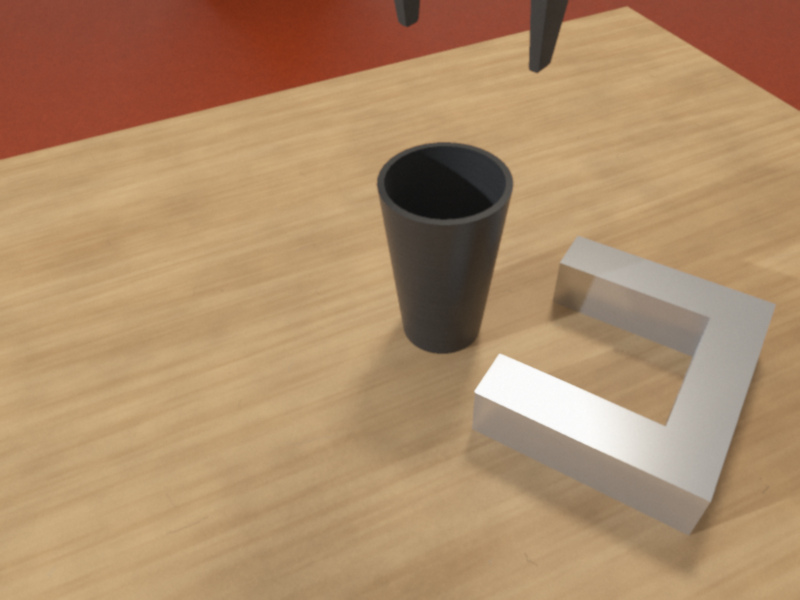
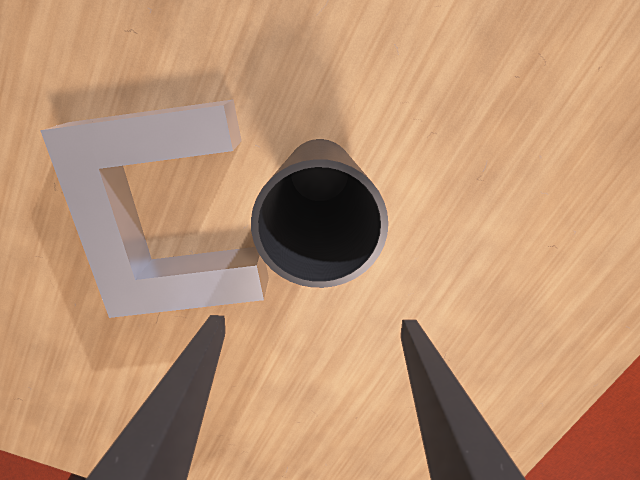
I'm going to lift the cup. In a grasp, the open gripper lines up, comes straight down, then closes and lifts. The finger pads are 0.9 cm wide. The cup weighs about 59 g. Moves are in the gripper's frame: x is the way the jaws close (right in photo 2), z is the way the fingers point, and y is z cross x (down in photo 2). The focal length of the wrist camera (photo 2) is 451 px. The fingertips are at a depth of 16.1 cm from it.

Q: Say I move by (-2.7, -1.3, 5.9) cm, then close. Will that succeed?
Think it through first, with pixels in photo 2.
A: Open fingertips: (190, 227) and (325, 230)
Their height above the table: 10.7 cm
Way in: clear.
Between the pads: nothing. They close 0.4 cm short of it.
Answer: No

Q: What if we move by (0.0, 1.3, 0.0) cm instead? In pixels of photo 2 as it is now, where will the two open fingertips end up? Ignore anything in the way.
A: (227, 353) and (397, 357)

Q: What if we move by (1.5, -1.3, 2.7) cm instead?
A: (274, 260) and (431, 264)

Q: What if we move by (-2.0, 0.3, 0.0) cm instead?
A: (169, 328) and (345, 332)

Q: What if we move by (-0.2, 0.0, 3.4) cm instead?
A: (236, 278) and (384, 282)
